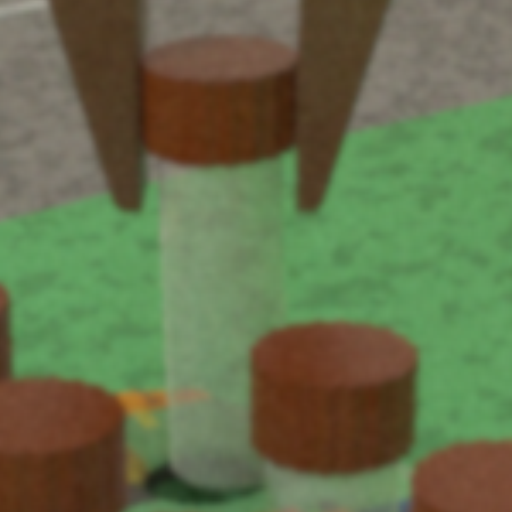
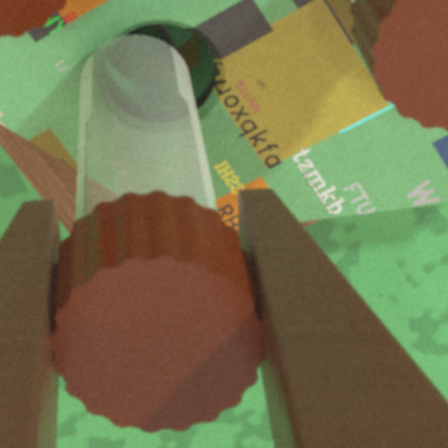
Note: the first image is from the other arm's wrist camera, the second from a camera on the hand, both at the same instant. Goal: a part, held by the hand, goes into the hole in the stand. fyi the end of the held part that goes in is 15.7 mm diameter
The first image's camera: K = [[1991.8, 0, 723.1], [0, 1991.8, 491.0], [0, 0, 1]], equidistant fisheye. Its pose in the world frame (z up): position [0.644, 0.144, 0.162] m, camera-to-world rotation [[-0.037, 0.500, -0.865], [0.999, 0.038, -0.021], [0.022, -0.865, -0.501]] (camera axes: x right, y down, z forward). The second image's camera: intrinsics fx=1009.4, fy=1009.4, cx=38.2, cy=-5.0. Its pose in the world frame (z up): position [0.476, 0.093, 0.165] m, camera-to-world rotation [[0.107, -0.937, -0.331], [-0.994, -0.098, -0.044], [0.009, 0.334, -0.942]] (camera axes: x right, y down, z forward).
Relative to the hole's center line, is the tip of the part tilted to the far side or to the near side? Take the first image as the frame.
Far side
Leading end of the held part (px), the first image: (229, 464)
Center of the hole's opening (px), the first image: (202, 474)
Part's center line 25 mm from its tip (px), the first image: (223, 295)
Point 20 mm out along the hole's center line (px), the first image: (200, 337)
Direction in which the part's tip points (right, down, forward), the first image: [-0.08, 0.87, 0.49]
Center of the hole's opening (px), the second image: (160, 77)
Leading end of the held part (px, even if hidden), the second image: (134, 82)
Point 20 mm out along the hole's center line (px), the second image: (166, 150)
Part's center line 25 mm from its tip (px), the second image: (142, 170)
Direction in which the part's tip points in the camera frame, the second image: [0.05, -0.34, 0.94]
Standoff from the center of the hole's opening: 2 mm
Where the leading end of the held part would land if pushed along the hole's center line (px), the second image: (134, 77)
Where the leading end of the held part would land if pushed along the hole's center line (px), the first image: (229, 475)
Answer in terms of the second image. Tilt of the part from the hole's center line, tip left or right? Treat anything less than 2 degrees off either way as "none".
none
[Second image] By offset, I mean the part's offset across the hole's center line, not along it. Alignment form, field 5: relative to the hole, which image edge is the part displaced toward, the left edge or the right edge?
Left edge
